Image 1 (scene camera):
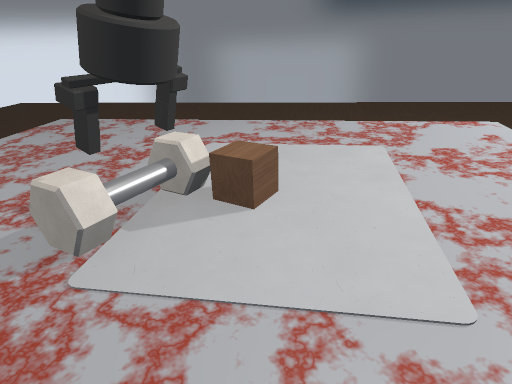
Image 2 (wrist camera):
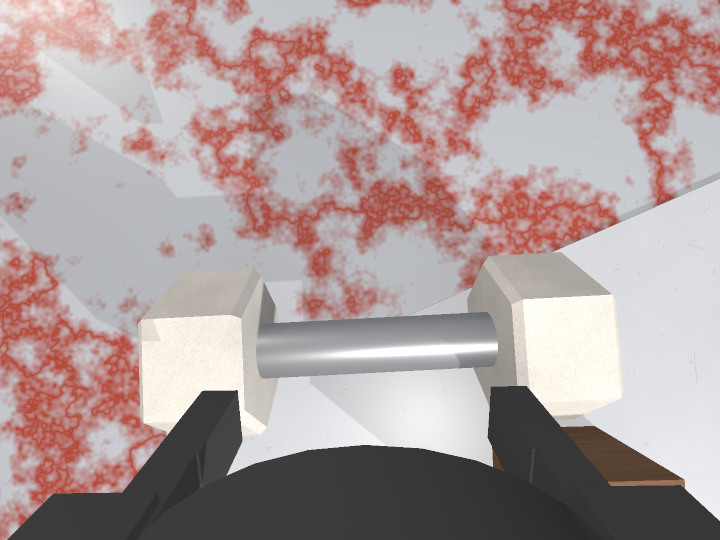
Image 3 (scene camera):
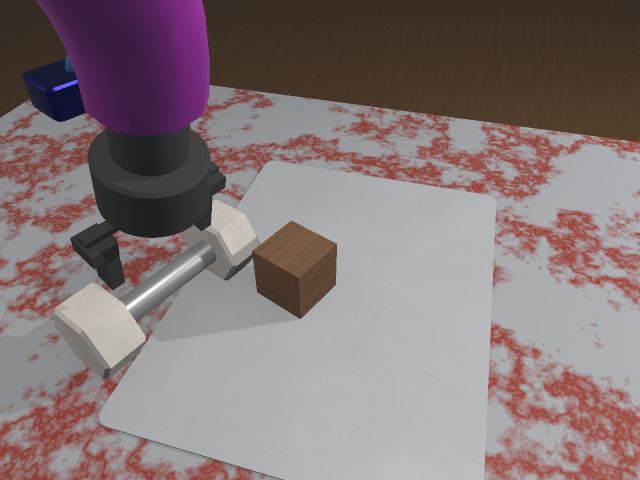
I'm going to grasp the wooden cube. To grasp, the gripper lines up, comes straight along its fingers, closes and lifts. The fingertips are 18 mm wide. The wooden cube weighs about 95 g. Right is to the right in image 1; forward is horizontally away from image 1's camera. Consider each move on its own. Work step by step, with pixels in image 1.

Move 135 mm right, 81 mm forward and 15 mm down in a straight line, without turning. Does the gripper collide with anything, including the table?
Path of the gripper's tip: (130, 137) to (271, 127)
Height above the table: 83 mm to 68 mm
Nothing is in the way.
Answer: No

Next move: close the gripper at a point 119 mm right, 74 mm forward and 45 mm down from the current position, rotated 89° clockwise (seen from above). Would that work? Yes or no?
Open fingertips: (231, 150) and (287, 159)
Their height above the table: 38 mm
Way in: clear.
The fingers overlap it by 19 mm from their tips.
Width at the pads: 53 mm
Once gripped, the pads press on it head-on.
Weight: about 95 g
Center of mass: (245, 172)
The pads can hold that.
Answer: Yes

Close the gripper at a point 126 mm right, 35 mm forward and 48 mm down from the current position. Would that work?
Open fingertips: (245, 180) and (282, 158)
Their height above the table: 36 mm
Way in: clear.
The fingers overlap it by 18 mm from their tips.
Width at the pads: 54 mm
Once gripped, the pads press on it head-on.
Weight: about 95 g
Center of mass: (245, 172)
The pads can hold that.
Answer: Yes

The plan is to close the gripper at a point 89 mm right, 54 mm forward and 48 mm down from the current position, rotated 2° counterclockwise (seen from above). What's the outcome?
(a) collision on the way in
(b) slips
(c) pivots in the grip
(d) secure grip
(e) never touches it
Open fingertips: (211, 174) and (249, 153)
Their height above the table: 36 mm
Way in: clear.
The fingers overlap it by 22 mm from their tips.
Width at the pads: 53 mm
Once gripped, the pads press on it head-on.
Weight: about 95 g
Center of mass: (245, 172)
The pads can hold that.
Answer: d

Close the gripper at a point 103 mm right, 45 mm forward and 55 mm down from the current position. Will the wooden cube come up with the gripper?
Open fingertips: (224, 183) and (262, 161)
Their height above the table: 28 mm
Way in: clear.
The fingers overlap it by 29 mm from their tips.
Width at the pads: 53 mm
Once gripped, the pads press on it head-on.
Weight: about 95 g
Center of mass: (245, 172)
The pads can hold that.
Answer: Yes.

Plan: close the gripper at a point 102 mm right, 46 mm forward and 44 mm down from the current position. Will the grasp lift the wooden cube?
Open fingertips: (222, 173) and (261, 153)
Their height above the table: 39 mm
Way in: clear.
The fingers overlap it by 18 mm from their tips.
Width at the pads: 54 mm
Once gripped, the pads press on it head-on.
Weight: about 95 g
Center of mass: (245, 172)
The pads can hold that.
Answer: Yes.

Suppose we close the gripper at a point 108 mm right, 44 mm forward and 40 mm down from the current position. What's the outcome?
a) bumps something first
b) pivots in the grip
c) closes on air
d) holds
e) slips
Open fingertips: (228, 170) and (266, 150)
Their height above the table: 43 mm
Way in: clear.
The fingers overlap it by 14 mm from their tips.
Width at the pads: 53 mm
Once gripped, the pads press on it head-on.
Weight: about 95 g
Center of mass: (245, 172)
The pads can hold that.
Answer: d

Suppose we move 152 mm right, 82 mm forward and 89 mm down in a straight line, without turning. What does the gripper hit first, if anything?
Path of the gripper's tip: (130, 137) to (286, 185)
Height above the table: 83 mm to -6 mm
After 63 mm, a finger hits the wooden cube at (226, 145).
Answer: The wooden cube
